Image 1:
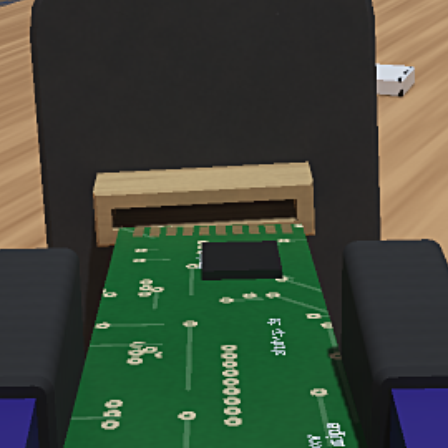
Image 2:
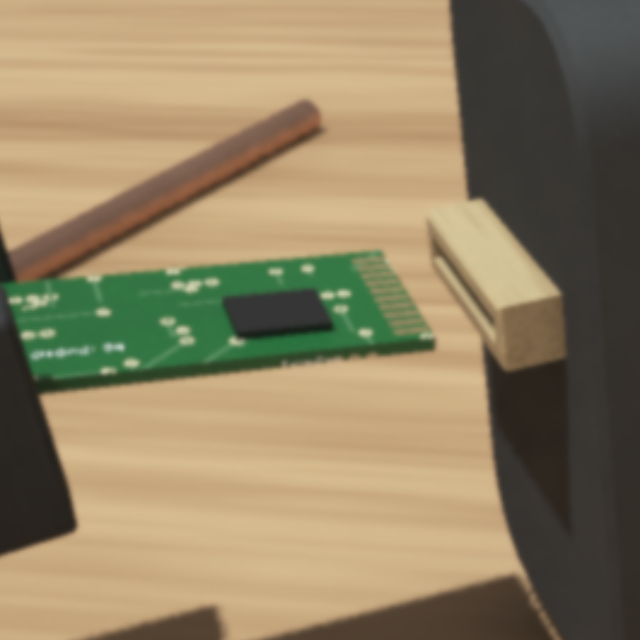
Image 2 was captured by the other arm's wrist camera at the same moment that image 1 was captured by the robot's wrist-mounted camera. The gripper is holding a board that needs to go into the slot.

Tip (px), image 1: [210, 231]
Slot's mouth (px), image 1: [204, 214]
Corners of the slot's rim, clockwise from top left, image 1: [111, 208], [296, 198], [297, 220], [112, 230]
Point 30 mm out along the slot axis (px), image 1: [205, 332]
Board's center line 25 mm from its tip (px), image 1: [212, 305]
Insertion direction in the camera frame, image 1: [-0.01, -0.17, 0.98]
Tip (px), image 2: [407, 297]
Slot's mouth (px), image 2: [462, 287]
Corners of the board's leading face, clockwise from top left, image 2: [382, 249], [436, 337], [436, 350], [381, 262]
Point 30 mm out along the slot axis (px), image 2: [189, 346]
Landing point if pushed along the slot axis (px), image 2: [463, 285]
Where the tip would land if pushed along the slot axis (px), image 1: [210, 210]

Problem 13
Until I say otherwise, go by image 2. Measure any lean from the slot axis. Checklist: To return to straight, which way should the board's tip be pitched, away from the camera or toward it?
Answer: The tip should be pitched 3° toward the camera.

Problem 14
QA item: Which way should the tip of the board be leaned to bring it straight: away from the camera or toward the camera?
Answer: The tip should be leaned 3° toward the camera.

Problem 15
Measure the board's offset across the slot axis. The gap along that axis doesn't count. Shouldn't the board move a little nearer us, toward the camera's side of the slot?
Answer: No

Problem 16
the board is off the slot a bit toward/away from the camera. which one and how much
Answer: toward, 0.9 mm
